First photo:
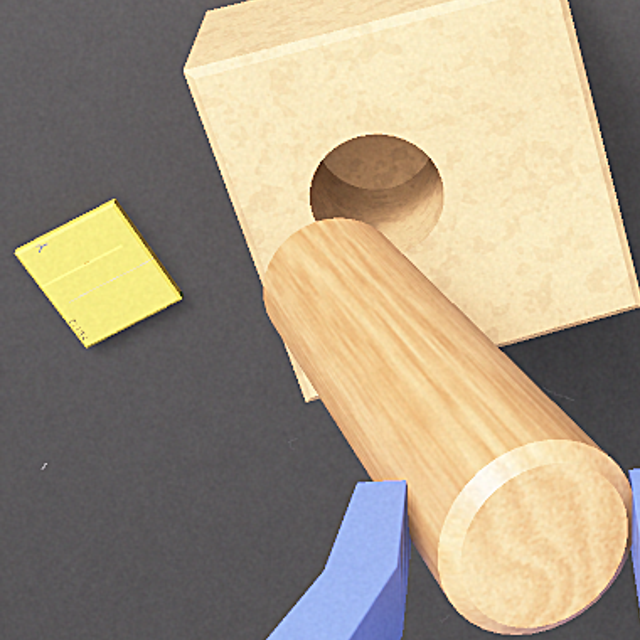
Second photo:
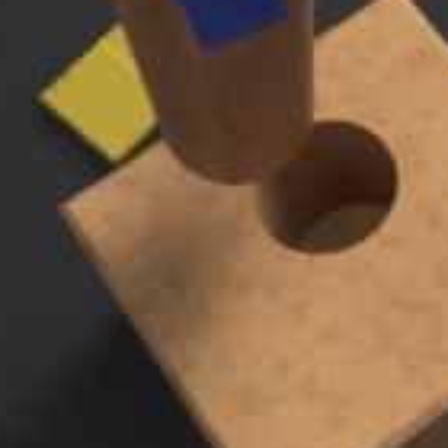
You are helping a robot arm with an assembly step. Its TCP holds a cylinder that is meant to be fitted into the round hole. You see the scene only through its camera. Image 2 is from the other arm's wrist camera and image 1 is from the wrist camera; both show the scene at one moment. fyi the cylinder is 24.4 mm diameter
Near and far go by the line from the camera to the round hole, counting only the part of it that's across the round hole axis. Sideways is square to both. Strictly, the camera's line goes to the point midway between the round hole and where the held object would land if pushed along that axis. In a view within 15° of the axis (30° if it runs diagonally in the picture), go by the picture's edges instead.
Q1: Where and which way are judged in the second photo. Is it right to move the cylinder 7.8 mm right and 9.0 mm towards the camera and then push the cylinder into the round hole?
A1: No. Swing the cylinder's back end 5 degrees left and 15 degrees away from the camera, pivoting on its leading end. Then make that move, and slide it straight in.
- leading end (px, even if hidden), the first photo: [331, 282]
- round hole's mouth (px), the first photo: [377, 196]
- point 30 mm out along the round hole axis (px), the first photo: [379, 260]
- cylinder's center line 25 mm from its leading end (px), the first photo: [369, 328]
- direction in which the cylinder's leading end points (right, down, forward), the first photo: [-0.44, -0.26, 0.86]
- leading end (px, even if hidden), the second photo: [237, 112]
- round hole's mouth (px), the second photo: [325, 185]
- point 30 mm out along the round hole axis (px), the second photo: [290, 105]
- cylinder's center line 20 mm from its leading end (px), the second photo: [231, 78]
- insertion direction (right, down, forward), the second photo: [0.06, 0.49, 0.87]
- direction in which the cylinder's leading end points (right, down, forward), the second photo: [-0.13, 0.30, 0.94]
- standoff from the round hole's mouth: 19.0 mm
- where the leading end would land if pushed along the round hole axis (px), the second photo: [262, 162]
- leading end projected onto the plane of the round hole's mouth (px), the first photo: [333, 240]

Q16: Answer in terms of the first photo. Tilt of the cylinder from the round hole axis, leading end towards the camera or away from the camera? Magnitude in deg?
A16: 7 degrees away

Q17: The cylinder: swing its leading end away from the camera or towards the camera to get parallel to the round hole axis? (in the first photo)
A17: towards
